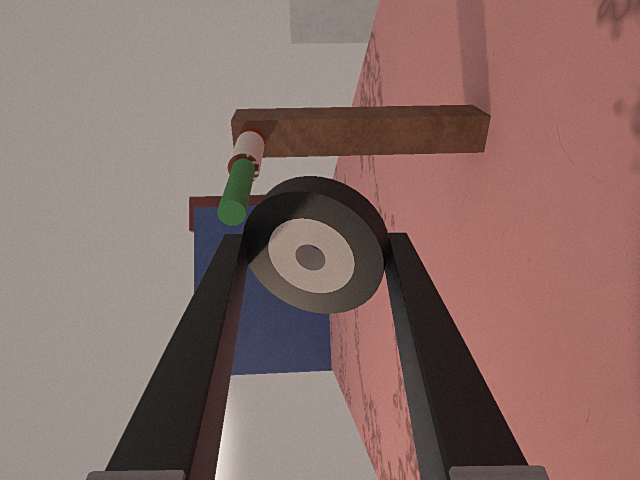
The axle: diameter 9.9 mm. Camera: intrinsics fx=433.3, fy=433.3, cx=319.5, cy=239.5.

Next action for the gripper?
Swing the gripped roller's back end 19 deg right and 7 deg towards the camera, pivoting on its leading end. Move the gripped roller 0.0313 m left and 0.0020 m towards the camera. Then slide it straight on.

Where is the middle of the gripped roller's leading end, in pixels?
[320, 238]

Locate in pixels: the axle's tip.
[231, 213]

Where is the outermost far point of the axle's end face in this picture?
[231, 225]

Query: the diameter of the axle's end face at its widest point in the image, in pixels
29

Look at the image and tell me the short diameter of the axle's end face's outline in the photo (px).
25

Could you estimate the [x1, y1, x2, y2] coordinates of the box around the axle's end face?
[217, 200, 245, 225]

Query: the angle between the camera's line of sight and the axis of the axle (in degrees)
27

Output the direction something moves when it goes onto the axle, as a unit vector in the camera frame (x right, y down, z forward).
[-0.06, -0.49, 0.87]

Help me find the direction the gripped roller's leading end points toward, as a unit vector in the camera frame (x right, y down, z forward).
[0.29, -0.54, 0.79]

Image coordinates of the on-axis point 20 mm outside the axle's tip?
[223, 241]

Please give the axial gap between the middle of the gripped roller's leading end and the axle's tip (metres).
0.0101

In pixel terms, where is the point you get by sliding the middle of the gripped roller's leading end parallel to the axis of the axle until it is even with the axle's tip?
[319, 224]
